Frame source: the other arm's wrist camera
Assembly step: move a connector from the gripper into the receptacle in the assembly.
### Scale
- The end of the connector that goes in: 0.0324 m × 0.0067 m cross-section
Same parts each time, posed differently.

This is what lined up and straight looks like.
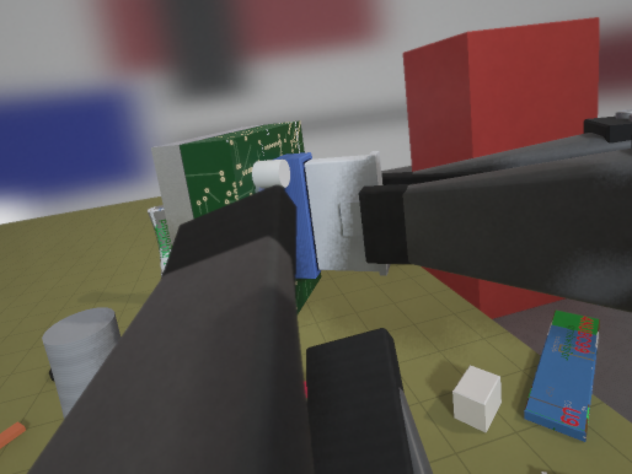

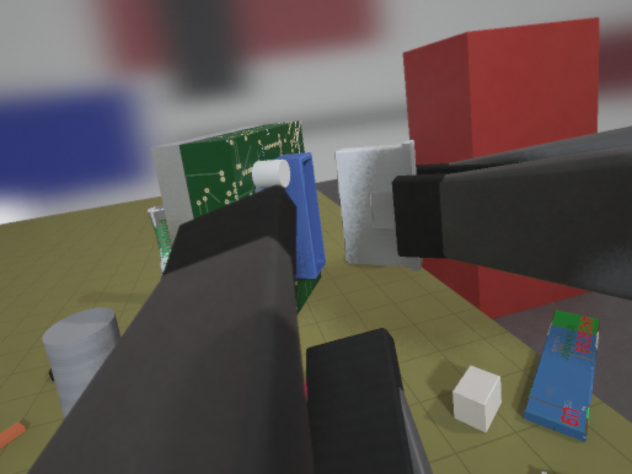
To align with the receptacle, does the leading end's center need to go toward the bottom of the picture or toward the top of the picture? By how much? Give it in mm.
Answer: down, 2.3 mm

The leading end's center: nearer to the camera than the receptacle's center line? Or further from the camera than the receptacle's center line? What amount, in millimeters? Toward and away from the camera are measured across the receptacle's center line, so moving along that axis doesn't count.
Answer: nearer, 0.6 mm

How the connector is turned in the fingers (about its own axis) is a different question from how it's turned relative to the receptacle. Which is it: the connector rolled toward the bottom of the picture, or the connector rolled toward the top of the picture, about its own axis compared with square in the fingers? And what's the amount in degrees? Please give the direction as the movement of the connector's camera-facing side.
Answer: 0°
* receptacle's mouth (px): (314, 214)
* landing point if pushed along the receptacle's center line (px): (313, 207)

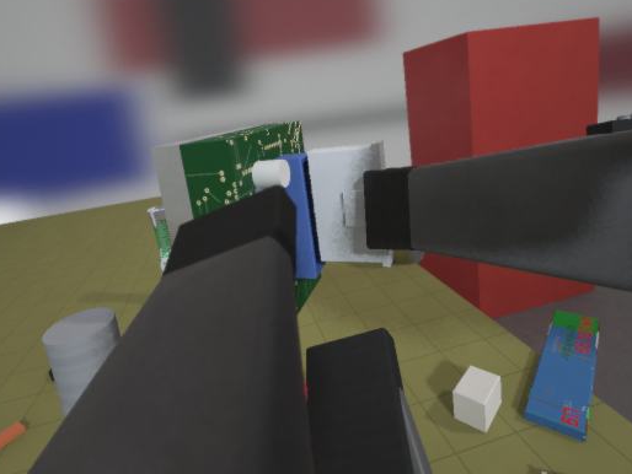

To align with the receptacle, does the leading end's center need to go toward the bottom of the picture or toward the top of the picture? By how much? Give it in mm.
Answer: down, 2.8 mm

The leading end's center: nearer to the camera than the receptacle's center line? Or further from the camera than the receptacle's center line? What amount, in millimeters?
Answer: nearer, 1.4 mm

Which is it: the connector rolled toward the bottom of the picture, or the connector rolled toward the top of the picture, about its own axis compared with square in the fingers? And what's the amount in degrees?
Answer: down, 9°
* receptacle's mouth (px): (314, 214)
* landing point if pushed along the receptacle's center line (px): (312, 205)

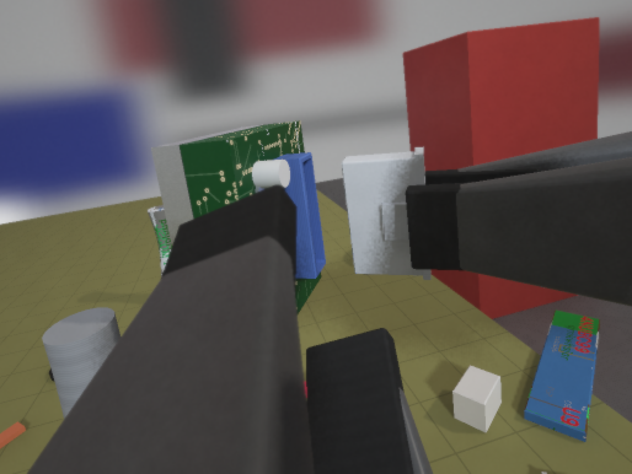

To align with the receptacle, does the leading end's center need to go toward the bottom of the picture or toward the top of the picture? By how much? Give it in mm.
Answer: up, 0.6 mm

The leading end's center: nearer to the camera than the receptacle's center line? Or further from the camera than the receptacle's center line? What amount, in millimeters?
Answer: nearer, 4.1 mm

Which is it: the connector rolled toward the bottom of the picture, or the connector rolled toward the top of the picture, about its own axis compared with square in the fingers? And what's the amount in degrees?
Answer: down, 5°
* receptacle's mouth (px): (314, 214)
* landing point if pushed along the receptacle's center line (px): (309, 217)

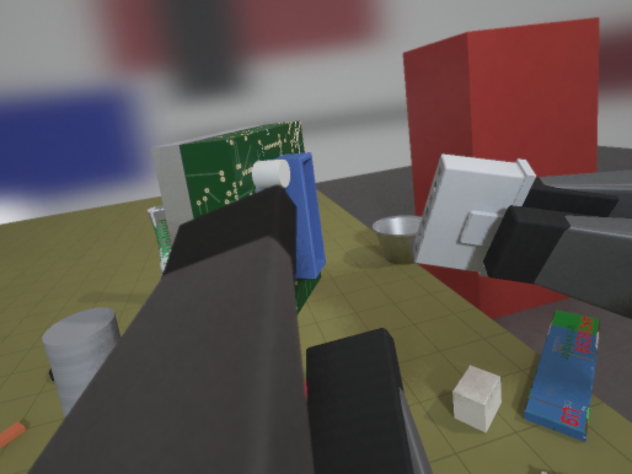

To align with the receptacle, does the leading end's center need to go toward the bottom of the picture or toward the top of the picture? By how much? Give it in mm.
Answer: down, 0.1 mm

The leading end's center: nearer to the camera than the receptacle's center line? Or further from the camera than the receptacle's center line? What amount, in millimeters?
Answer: 0.0 mm

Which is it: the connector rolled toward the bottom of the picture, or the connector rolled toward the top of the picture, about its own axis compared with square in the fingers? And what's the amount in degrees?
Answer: 0°
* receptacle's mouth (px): (314, 214)
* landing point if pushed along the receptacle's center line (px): (314, 214)

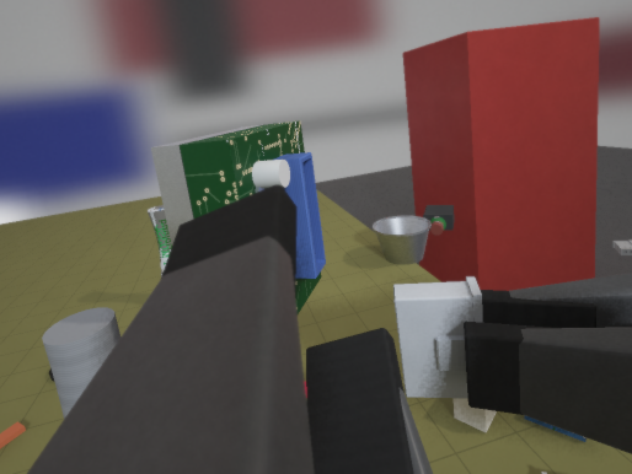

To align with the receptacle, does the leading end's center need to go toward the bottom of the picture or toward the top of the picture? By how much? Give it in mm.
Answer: up, 33.8 mm

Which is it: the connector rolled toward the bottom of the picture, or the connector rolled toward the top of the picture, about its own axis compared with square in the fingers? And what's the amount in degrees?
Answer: down, 8°
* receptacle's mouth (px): (314, 214)
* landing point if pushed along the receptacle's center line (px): (318, 334)

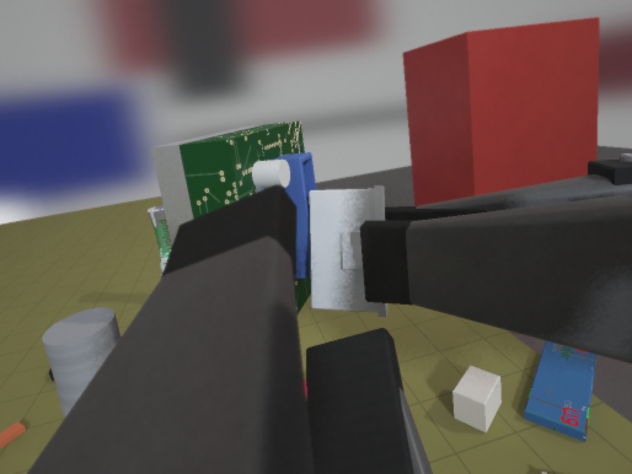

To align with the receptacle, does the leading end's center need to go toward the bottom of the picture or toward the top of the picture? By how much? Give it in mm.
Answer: up, 9.4 mm

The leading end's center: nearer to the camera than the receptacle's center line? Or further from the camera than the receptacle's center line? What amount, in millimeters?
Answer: nearer, 2.9 mm

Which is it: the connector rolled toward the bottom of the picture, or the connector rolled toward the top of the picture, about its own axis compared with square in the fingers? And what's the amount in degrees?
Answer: up, 12°
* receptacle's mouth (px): (314, 214)
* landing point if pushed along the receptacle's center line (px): (311, 247)

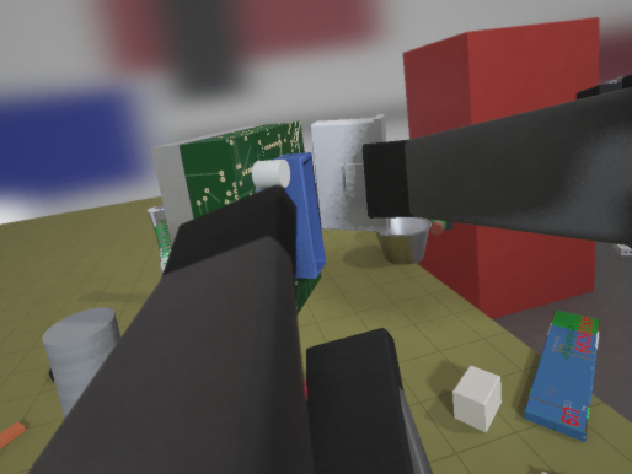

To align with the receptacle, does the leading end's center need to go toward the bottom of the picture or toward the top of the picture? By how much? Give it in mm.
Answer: down, 11.5 mm

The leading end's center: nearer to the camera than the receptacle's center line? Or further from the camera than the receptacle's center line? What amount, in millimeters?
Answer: further, 2.9 mm

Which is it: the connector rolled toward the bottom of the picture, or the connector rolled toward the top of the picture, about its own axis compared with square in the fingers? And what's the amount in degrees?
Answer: down, 12°
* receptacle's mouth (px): (314, 214)
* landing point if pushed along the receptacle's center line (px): (315, 176)
